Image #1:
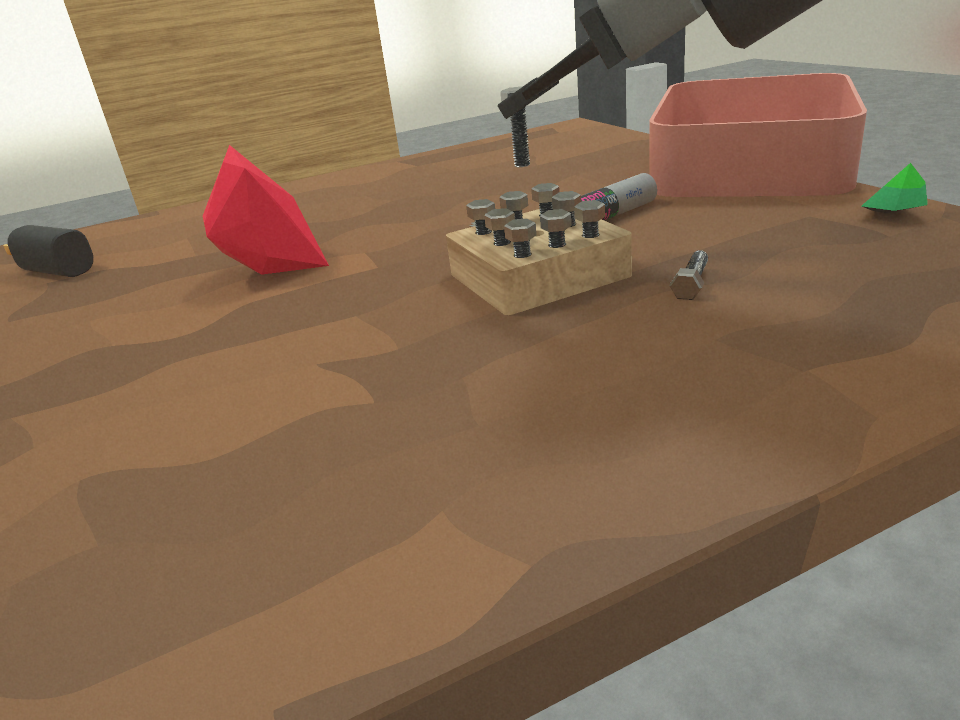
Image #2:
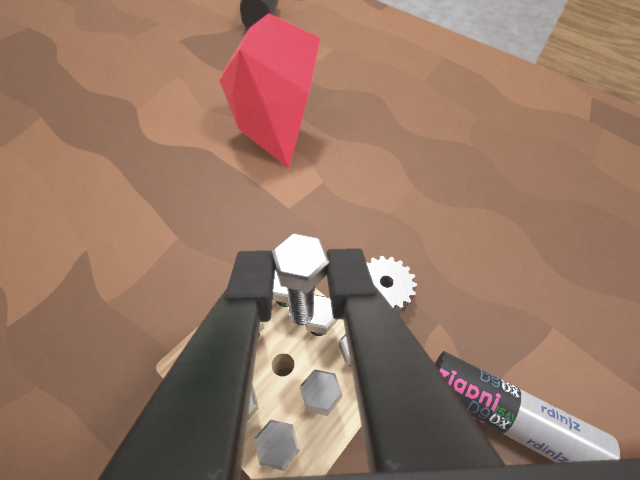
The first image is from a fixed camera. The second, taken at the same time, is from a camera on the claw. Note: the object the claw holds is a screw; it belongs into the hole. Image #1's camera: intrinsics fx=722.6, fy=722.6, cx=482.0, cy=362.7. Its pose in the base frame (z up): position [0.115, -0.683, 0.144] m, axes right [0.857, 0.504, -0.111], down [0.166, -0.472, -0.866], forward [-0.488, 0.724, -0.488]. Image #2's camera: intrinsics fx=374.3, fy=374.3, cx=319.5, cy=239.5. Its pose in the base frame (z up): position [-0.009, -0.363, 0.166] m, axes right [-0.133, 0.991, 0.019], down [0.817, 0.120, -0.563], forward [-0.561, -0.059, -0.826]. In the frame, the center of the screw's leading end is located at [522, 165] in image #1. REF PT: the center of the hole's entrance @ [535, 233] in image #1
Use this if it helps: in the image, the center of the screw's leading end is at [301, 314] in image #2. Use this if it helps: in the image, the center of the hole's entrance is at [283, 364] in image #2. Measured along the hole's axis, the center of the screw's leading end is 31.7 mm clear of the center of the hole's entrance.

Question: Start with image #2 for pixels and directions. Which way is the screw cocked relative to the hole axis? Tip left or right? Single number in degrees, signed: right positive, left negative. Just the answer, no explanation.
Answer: -1
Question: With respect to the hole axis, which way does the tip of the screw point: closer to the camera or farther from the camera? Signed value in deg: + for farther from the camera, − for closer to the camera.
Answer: 0
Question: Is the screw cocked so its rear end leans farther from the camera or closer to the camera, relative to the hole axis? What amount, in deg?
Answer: 0°
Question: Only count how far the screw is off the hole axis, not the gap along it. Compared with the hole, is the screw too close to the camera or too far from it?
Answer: Too far
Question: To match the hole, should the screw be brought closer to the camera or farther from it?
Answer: Closer
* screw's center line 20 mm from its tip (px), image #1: [518, 123]
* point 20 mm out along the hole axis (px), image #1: [532, 193]
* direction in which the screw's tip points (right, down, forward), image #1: [0.11, 0.87, 0.47]
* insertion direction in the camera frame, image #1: [0.11, 0.87, 0.49]
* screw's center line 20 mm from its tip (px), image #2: [300, 284]
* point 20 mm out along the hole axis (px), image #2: [279, 347]
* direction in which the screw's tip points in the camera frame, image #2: [-0.03, 0.57, 0.82]
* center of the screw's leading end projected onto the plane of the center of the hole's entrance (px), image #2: [303, 346]
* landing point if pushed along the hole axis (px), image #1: [527, 227]
